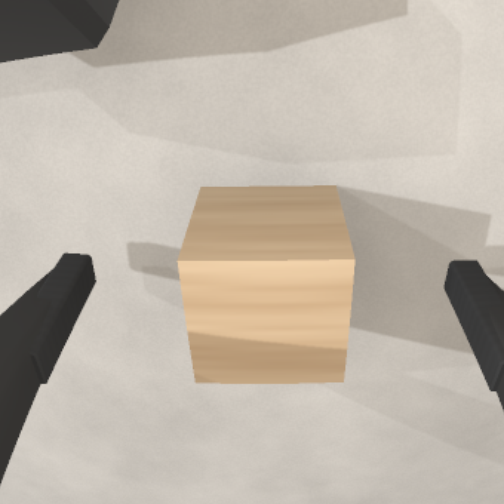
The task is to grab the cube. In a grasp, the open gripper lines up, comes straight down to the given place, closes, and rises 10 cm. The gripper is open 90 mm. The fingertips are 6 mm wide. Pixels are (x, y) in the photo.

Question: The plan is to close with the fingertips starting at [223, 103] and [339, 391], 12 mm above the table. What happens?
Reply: It's held firmly, and lifts cleanly.
